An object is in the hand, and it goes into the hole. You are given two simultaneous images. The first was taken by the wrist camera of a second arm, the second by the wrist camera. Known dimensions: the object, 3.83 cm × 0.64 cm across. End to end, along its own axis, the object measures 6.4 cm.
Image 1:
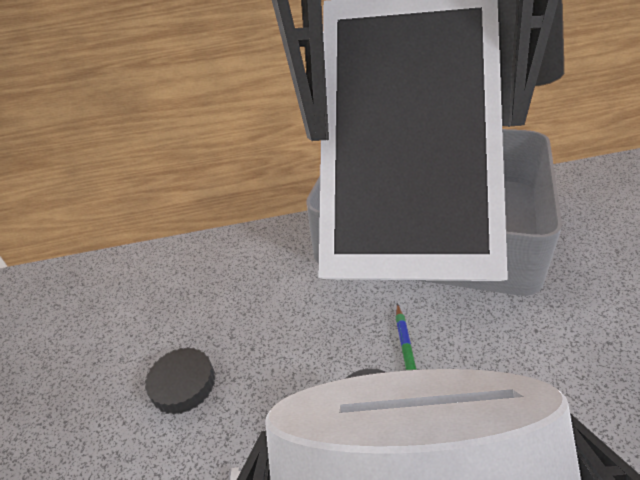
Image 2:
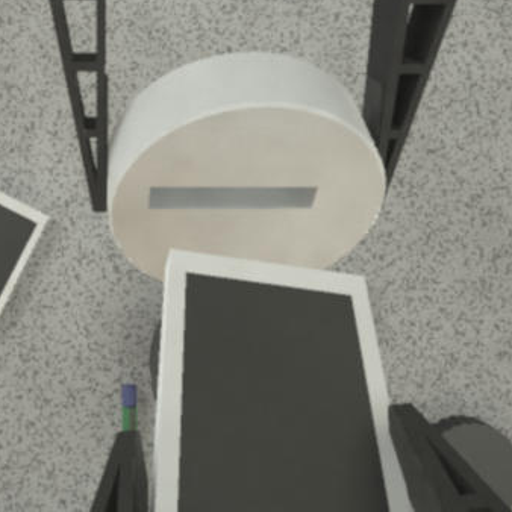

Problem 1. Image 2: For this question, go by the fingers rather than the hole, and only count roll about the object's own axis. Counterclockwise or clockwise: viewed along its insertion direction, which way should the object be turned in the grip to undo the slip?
It should be turned counterclockwise in the grip.
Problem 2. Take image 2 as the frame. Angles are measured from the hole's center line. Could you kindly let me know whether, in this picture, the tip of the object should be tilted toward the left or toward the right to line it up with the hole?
The tip should be tilted toward the left.
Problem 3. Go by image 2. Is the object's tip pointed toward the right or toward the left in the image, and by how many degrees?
Toward the right, 7.2°
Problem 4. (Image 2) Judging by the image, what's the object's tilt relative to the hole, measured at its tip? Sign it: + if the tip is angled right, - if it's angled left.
7.2°
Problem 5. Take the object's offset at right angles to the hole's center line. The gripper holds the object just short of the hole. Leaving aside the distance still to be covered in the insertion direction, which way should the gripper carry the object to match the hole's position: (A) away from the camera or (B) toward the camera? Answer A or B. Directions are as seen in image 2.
A
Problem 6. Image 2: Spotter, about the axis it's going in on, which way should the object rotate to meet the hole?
Counterclockwise
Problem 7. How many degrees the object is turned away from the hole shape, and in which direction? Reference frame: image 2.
4.4° clockwise
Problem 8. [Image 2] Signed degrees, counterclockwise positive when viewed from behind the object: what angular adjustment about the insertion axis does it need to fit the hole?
+4.4
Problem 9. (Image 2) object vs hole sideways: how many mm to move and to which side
3.1 mm, left
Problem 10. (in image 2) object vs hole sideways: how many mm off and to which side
3.1 mm, right
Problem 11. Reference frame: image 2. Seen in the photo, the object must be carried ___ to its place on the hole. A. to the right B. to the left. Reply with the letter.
B
